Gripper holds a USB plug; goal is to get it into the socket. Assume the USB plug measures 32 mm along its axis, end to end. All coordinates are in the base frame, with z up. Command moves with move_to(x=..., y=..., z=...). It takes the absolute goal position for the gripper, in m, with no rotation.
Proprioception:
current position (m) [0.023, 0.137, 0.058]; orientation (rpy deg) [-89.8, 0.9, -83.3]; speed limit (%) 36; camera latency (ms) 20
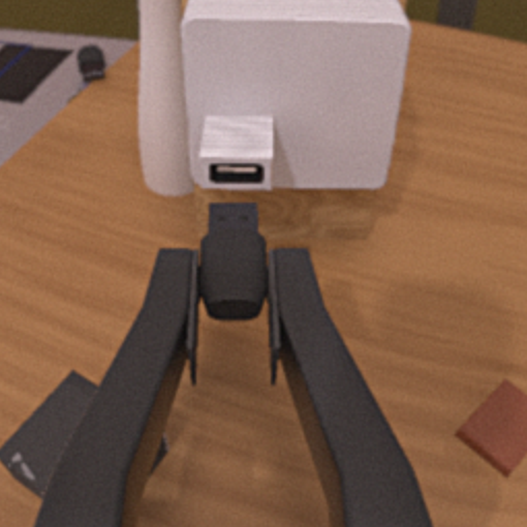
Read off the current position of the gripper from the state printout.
[0.023, 0.137, 0.058]

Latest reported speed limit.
36%
